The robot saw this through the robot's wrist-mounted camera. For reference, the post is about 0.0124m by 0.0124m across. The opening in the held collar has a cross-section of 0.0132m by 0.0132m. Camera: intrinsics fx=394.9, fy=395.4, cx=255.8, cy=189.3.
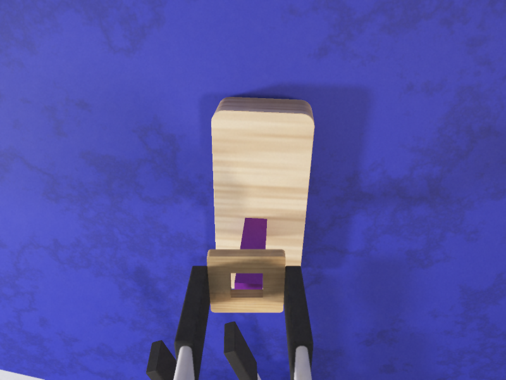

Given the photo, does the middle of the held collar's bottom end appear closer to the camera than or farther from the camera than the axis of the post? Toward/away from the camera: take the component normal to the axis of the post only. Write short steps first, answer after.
Leading end at (246, 277), post at (248, 293)
Gap along the axis ≈ 8.4 mm
Pushed straight on, it lands at (248, 264)
Its miss has a component of 29.3 px closer to the camera
Scale that way ≈ 1.72 px/mm
Offset = 29.3 / 1.72 = 17.0 mm
Answer: Closer

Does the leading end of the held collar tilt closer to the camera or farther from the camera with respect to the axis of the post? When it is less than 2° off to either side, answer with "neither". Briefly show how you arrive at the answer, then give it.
If it were straight, the held collar would be seen about 42° from end-on
It's seen about 43° from end-on
Its tail end leans 43 - 42 = 1° farther from the camera, so its leading end points closer to the camera
Answer: neither

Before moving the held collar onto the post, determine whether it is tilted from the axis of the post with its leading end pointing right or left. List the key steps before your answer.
Leading end at (246, 277)
10 mm back along its center line: (246, 295)
If it were straight, that would be at (244, 295)
The difference has a component of 1.7 px right
At about 2.55 px/mm, that's 1.7 / 2.55 = 0.7 mm
Its tail end leans asin(0.7 / 10) = 4° that way, so its leading end points left
Answer: Left
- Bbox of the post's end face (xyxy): [234, 282, 262, 304]
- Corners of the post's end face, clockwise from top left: (234, 282), (262, 284), (261, 304), (234, 303)
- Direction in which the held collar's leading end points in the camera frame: [0.00, -0.51, 0.86]
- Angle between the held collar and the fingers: 4°
